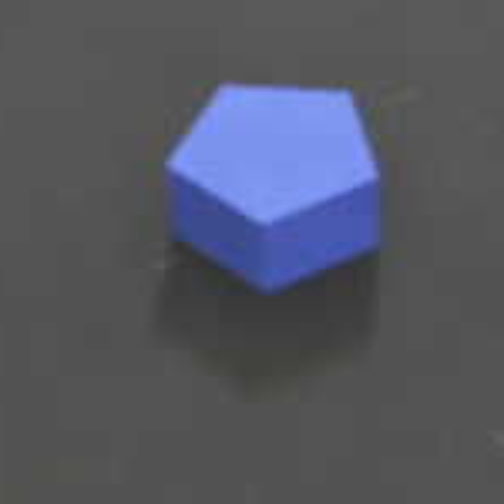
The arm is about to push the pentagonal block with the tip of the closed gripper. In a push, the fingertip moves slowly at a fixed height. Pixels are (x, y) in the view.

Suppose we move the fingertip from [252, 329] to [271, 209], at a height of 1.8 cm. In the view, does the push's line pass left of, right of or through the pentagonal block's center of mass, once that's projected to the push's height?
Through it

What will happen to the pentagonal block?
It slides along with almost no turn.
